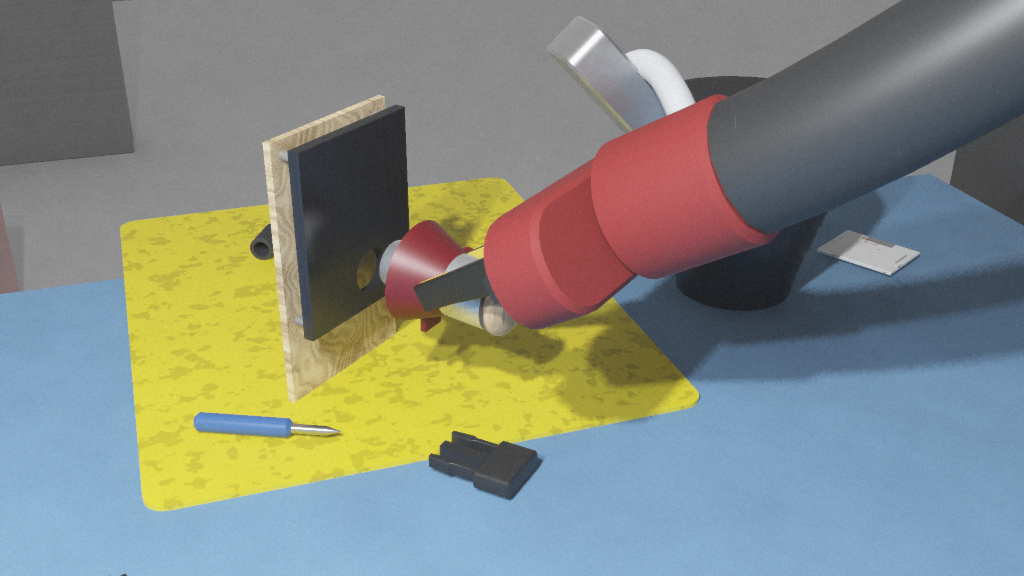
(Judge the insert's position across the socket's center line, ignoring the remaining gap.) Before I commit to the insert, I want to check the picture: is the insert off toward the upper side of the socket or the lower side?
It's off toward the upper side in the picture.
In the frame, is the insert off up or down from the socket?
up
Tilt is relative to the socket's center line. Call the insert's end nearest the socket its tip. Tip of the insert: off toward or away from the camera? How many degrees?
Toward, 3°
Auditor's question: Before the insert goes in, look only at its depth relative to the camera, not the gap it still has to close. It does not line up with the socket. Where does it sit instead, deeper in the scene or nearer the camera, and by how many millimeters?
Nearer the camera, 16 mm
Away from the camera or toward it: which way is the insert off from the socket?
toward
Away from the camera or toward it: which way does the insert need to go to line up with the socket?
away
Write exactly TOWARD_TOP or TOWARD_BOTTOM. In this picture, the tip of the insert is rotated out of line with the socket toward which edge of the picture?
TOWARD_TOP
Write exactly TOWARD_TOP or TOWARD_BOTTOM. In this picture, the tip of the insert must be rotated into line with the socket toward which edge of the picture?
TOWARD_BOTTOM
